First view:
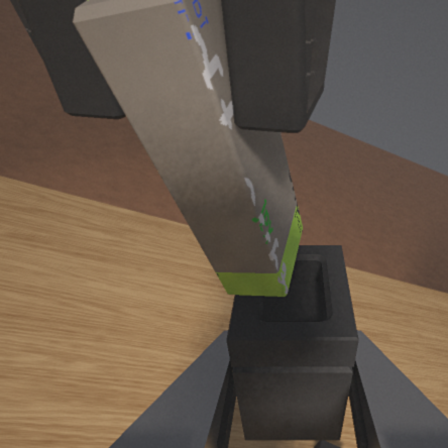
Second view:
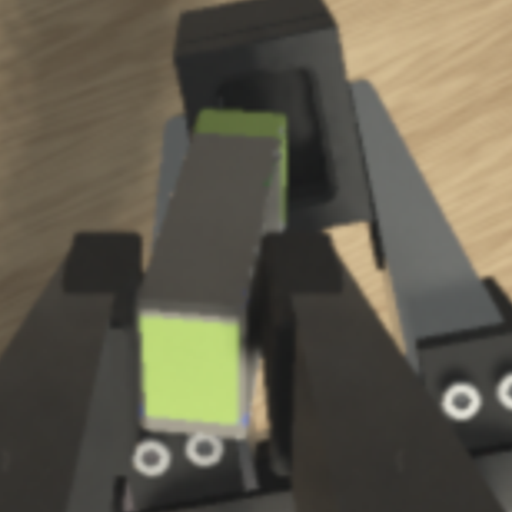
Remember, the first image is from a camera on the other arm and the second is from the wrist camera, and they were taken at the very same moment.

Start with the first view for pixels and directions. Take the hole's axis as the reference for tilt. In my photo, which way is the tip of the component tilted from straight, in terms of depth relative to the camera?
Away from the camera
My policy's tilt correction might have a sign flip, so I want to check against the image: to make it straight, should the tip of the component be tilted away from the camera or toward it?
The tip should be tilted toward the camera.
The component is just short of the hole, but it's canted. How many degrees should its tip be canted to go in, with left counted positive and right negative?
+12°
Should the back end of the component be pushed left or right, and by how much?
Right, 12°
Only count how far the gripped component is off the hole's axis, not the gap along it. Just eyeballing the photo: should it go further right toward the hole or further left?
It should go further right.
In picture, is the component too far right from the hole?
No
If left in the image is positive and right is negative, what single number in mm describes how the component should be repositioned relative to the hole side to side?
-5 mm
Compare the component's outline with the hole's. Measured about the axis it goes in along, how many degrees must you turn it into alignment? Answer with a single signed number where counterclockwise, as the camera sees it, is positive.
+12 degrees
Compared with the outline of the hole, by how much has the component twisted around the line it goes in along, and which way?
Clockwise, 12°.
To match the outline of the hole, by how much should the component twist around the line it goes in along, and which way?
Anticlockwise, 12°.
